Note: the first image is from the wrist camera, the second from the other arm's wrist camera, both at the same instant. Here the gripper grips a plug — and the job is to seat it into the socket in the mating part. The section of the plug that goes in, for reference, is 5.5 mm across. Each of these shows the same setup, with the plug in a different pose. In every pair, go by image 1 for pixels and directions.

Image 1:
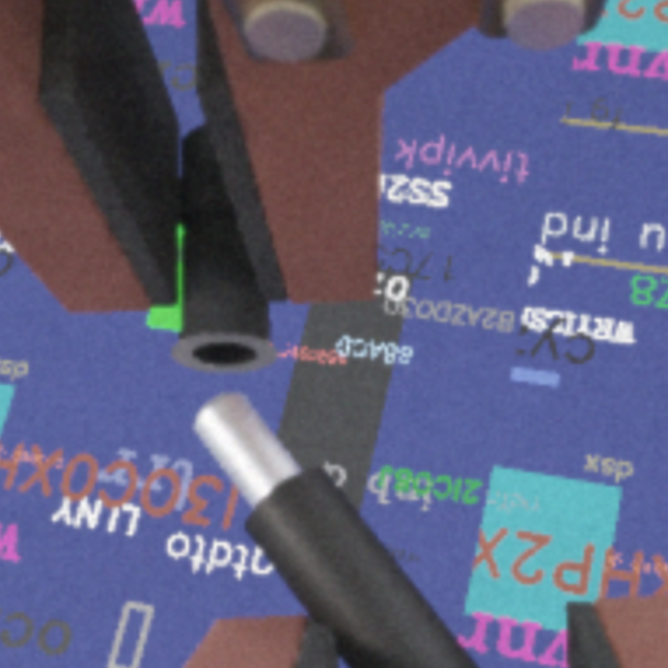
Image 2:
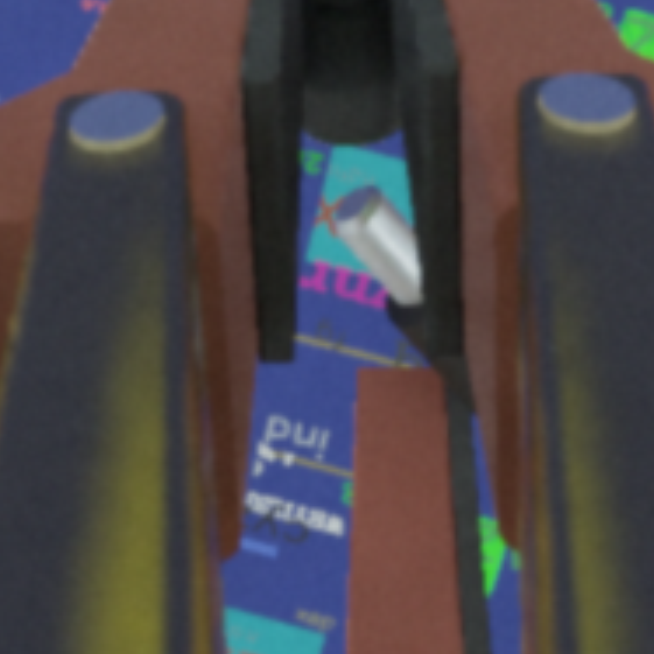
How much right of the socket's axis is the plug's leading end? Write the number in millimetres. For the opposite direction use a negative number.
-1.0

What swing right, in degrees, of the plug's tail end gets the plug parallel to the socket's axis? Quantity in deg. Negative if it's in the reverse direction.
-34

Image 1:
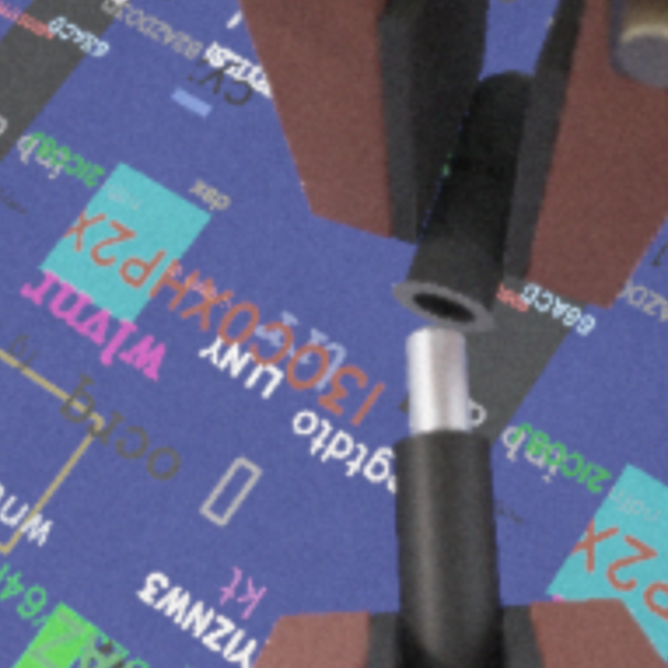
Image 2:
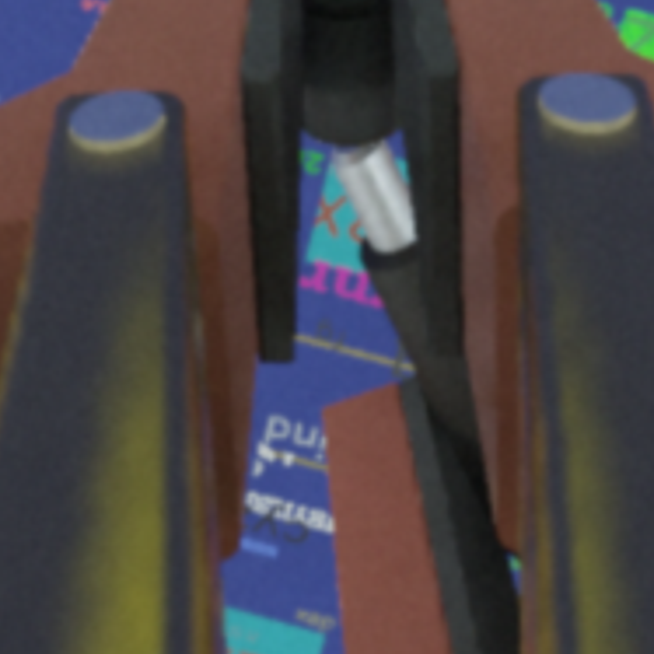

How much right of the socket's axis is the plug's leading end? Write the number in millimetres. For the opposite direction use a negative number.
0.0

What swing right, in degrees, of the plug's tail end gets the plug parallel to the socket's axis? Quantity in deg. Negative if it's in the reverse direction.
-21

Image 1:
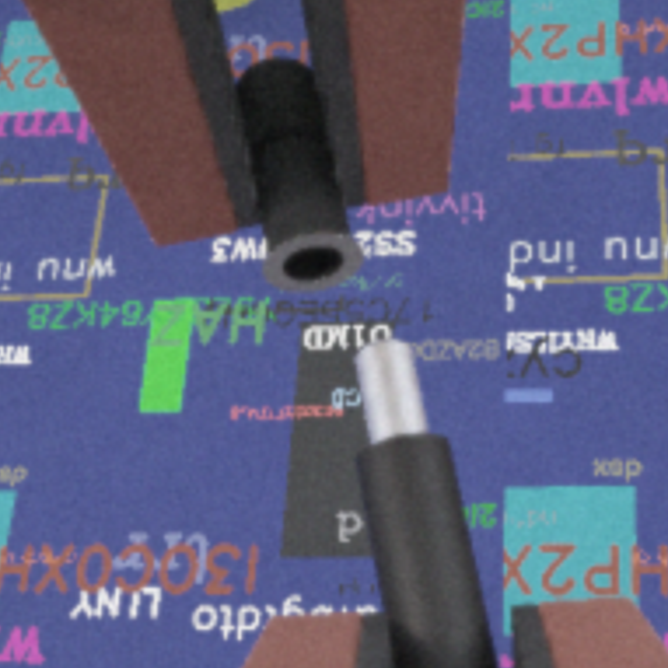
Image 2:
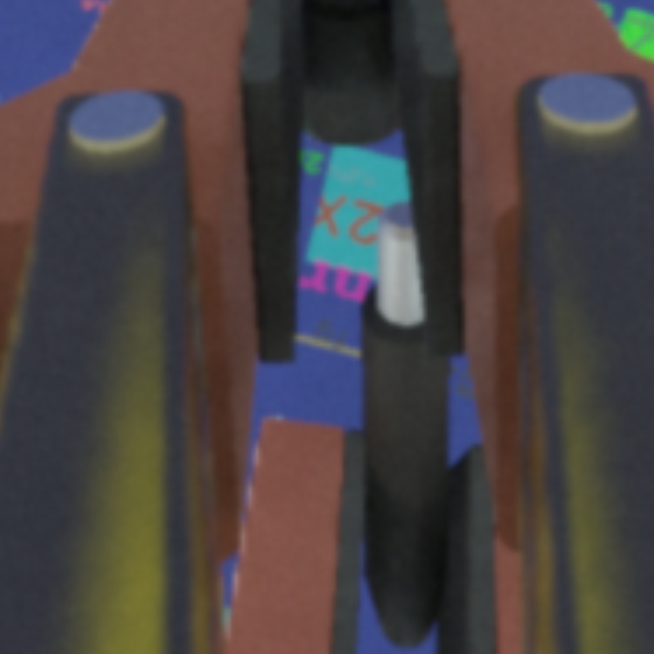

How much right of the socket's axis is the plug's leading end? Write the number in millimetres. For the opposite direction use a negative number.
4.8

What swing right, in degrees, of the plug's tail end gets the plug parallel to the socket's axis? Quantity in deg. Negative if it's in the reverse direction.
1
